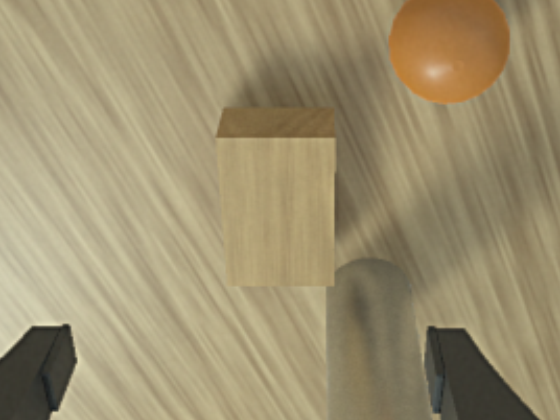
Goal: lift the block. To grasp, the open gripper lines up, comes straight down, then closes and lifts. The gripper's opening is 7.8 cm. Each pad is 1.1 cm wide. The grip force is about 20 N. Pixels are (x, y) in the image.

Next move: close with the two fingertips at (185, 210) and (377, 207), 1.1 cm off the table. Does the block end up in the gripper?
Yes
